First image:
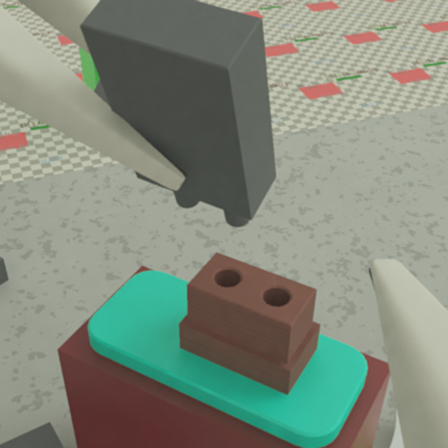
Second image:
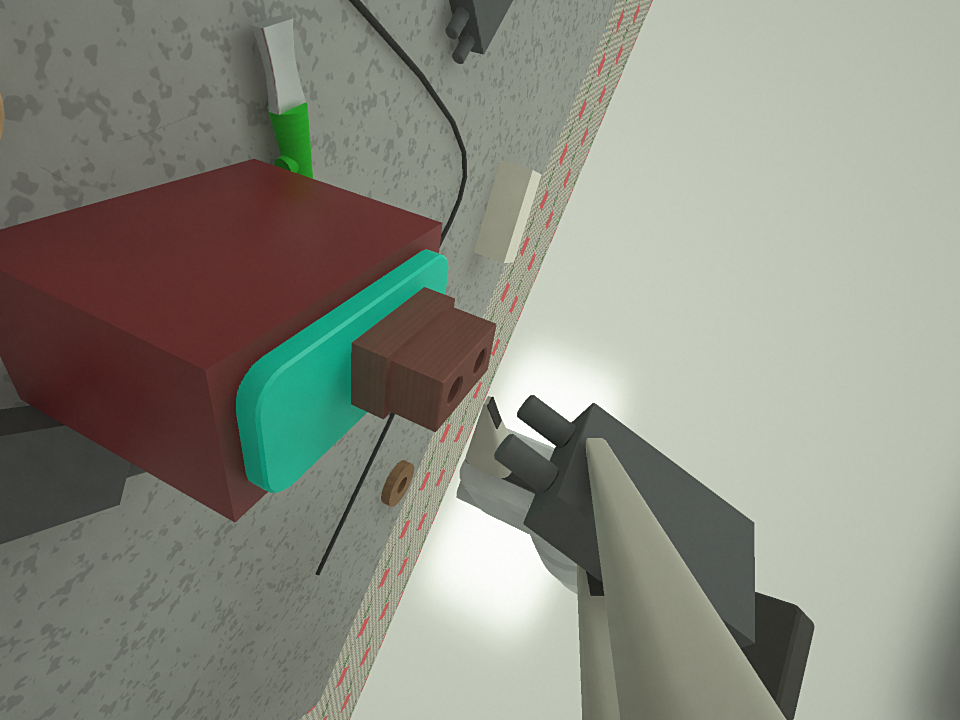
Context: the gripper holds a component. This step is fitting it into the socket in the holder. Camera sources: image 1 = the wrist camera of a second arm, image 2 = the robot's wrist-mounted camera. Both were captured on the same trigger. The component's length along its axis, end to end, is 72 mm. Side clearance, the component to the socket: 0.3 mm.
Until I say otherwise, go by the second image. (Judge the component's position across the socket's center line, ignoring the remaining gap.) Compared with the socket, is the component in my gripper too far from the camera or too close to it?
It's too close to the camera.
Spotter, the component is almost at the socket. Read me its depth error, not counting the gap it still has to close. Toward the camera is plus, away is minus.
+15.0 mm
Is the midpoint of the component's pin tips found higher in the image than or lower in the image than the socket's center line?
Lower
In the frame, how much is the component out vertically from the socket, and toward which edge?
7.3 mm, toward the bottom edge
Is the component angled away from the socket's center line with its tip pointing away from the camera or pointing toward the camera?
Toward
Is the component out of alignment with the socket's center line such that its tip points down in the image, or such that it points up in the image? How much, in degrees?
Up, 13.6 deg
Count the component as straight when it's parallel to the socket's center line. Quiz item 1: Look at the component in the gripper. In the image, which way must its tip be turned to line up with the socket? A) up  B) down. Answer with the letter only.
B
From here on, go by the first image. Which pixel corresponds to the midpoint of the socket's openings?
(251, 286)
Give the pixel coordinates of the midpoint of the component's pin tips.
(213, 208)
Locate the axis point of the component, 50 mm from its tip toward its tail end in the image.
(185, 91)
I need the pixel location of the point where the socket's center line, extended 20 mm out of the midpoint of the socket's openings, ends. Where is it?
(254, 234)
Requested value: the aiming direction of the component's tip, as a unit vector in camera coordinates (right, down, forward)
[0.12, 0.49, 0.86]
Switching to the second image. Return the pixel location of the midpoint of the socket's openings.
(468, 375)
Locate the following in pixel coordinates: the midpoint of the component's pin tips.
(513, 423)
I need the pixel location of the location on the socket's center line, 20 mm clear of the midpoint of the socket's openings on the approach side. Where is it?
(530, 401)
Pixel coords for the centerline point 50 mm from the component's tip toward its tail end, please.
(666, 538)
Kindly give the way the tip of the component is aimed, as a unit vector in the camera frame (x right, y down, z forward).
[-0.80, -0.60, -0.02]
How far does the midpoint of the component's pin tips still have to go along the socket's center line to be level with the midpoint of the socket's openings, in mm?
20.5 mm
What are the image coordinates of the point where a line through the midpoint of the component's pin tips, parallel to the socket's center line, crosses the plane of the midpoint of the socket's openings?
(443, 393)
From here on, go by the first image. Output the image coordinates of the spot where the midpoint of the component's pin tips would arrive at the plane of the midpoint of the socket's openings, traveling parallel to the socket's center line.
(212, 260)
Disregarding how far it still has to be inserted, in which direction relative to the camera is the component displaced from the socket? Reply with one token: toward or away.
away
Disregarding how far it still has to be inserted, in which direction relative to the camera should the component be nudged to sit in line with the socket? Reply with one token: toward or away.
toward
